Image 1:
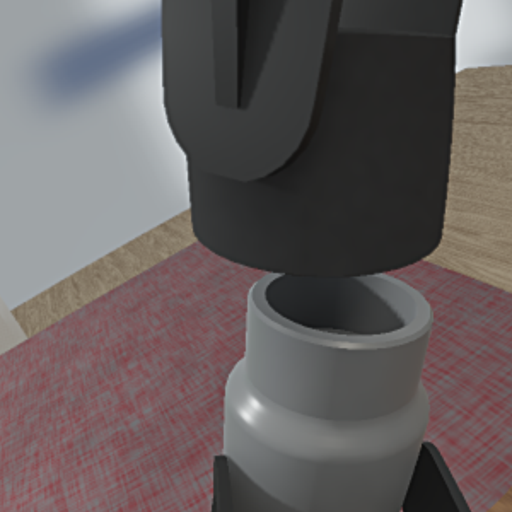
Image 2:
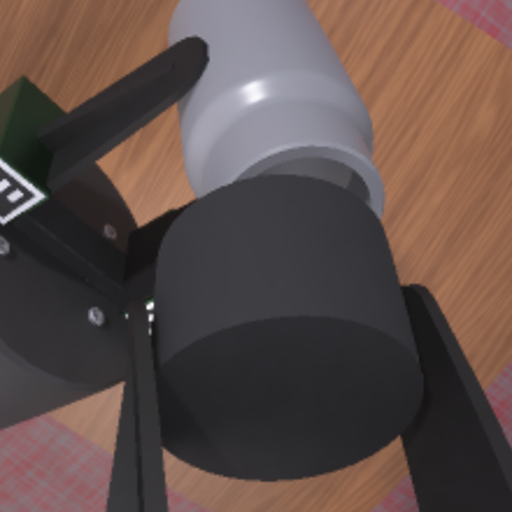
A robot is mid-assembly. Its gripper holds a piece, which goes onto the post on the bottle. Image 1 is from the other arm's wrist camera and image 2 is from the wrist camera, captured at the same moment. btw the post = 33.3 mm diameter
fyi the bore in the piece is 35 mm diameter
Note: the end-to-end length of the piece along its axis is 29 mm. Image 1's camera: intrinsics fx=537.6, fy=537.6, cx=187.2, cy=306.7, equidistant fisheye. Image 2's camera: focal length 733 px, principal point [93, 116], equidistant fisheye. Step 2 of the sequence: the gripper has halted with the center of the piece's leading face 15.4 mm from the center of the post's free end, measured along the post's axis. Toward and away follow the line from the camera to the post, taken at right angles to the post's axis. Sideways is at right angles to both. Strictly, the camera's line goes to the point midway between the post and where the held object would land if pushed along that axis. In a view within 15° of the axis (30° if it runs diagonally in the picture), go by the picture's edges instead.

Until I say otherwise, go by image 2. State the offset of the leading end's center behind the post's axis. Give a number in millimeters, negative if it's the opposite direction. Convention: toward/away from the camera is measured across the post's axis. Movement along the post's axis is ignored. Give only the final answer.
-4.5

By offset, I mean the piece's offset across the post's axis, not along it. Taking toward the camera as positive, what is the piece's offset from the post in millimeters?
4.5 mm

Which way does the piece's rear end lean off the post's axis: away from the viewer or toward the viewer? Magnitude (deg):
2° toward

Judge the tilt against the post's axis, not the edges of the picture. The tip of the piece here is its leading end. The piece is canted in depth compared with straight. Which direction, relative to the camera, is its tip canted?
Away from the camera

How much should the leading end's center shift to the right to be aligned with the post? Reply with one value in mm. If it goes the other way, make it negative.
6.9

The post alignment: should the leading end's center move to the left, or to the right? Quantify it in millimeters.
6.9 mm right

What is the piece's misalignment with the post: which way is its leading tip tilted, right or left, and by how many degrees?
Right, 5 degrees

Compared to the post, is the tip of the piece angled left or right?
Right.
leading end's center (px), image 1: [317, 220]
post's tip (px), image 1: [341, 297]
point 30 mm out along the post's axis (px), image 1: [357, 124]
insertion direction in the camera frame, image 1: [0.01, 0.90, 0.44]
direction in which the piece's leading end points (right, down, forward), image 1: [0.08, 0.86, 0.50]
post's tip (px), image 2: [300, 217]
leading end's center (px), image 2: [273, 268]
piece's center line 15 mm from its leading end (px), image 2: [279, 335]
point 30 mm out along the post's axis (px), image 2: [336, 340]
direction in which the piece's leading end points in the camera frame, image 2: [0.13, -0.52, 0.85]
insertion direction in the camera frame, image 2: [0.03, -0.52, 0.85]
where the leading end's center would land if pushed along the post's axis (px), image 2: [259, 210]
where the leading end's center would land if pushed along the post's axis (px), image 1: [309, 309]

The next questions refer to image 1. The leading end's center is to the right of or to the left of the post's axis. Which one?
left
